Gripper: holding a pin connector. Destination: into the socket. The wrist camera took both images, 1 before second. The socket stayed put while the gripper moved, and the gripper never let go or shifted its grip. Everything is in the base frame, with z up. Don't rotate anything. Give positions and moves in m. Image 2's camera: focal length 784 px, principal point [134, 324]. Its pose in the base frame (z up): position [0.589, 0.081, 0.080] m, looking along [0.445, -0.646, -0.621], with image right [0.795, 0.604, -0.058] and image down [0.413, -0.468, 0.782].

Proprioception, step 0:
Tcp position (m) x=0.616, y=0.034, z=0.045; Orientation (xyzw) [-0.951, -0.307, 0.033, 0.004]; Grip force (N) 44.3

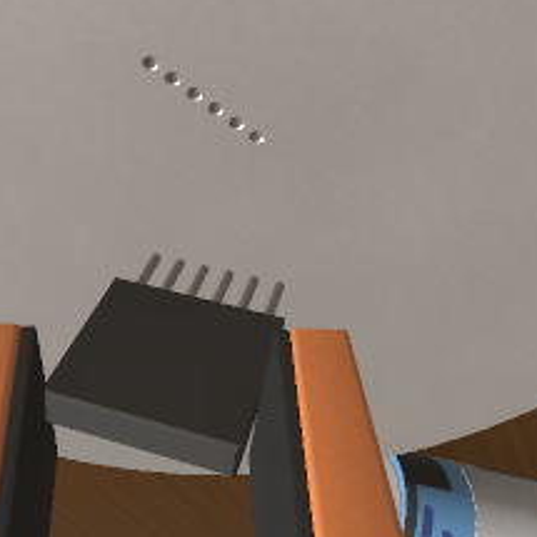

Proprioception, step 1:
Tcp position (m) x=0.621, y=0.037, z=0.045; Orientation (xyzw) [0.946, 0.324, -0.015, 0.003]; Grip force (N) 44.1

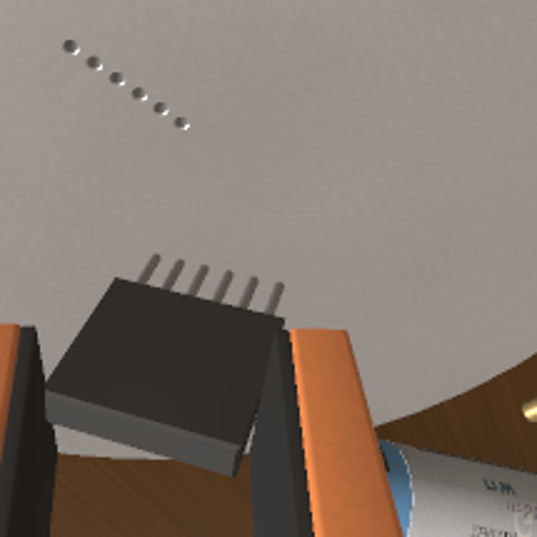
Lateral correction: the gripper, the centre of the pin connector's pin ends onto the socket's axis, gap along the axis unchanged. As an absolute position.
x=0.604, y=0.044, z=0.045
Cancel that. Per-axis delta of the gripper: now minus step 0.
x=0.005, y=0.003, z=0.000
